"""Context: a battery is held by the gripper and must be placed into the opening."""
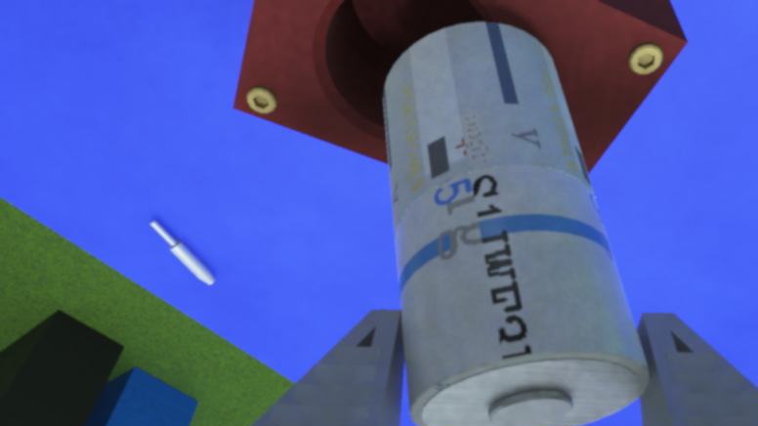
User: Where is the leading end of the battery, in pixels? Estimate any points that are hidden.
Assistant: (469, 94)

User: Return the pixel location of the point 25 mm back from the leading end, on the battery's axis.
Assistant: (489, 197)

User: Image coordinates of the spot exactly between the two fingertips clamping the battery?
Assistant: (518, 323)

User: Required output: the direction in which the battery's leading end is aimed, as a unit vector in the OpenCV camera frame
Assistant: [-0.11, -0.83, 0.55]

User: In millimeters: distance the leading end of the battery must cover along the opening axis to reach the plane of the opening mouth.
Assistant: 5.6 mm

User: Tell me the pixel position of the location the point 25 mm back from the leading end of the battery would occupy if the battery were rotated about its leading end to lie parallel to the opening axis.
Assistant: (464, 177)

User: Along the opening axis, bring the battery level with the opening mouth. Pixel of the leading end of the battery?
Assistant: (470, 79)

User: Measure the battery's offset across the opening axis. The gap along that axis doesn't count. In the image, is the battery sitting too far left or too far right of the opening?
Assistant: Right

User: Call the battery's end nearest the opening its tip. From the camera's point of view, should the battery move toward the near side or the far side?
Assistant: Toward the near side.

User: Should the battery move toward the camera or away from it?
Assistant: toward

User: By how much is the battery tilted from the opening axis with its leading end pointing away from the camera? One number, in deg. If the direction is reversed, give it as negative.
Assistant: -10

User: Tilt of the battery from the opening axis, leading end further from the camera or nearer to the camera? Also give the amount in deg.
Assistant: 10° nearer

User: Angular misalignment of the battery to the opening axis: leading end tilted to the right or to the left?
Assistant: Left

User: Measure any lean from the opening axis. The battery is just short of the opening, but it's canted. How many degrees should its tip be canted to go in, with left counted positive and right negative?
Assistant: -11°
